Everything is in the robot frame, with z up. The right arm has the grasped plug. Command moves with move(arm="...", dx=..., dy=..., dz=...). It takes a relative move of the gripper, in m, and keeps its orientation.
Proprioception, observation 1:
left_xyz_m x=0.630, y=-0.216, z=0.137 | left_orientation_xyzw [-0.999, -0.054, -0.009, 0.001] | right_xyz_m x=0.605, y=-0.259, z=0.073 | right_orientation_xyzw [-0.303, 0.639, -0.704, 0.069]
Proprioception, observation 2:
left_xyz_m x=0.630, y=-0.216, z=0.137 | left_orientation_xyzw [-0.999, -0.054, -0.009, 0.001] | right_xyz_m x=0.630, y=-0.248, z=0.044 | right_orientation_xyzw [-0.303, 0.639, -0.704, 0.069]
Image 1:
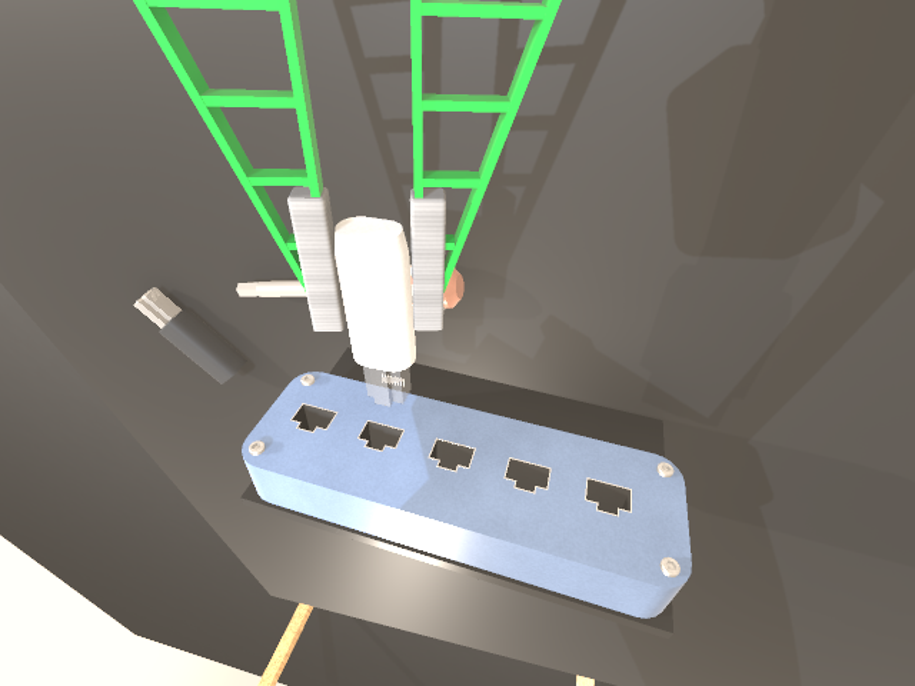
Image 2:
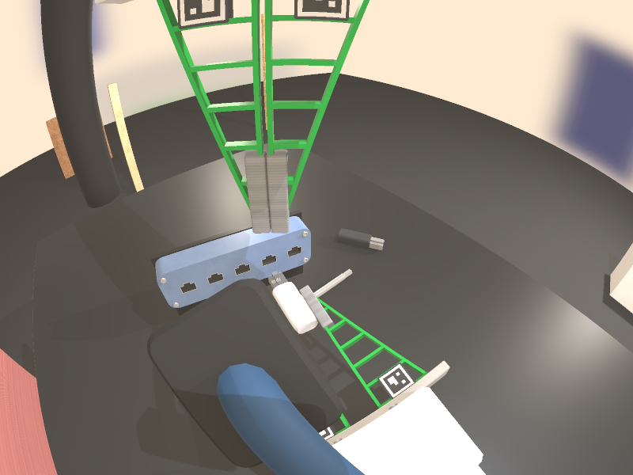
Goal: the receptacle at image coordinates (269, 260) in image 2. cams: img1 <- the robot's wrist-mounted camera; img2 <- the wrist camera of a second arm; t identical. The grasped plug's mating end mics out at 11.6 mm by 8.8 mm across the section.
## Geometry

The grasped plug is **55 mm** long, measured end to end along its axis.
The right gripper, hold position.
move(arm="right", dx=0.000, dy=0.000, dz=0.000)
